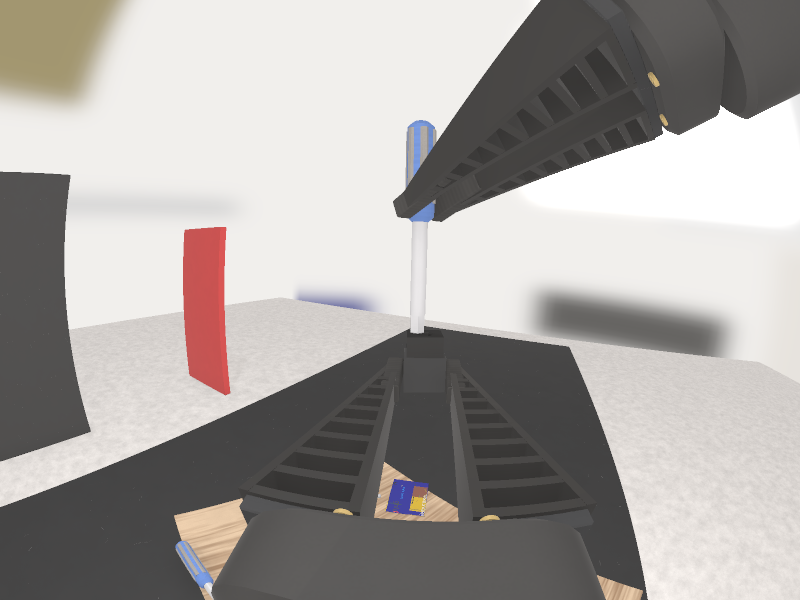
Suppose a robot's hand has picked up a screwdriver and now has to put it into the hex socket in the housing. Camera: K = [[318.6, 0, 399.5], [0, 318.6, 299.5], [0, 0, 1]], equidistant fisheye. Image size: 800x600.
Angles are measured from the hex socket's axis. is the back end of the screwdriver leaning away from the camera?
no
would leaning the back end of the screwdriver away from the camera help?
yes
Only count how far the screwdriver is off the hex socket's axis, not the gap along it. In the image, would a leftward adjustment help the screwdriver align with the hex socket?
No
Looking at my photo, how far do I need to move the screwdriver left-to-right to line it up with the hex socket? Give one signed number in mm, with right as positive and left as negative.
+4 mm
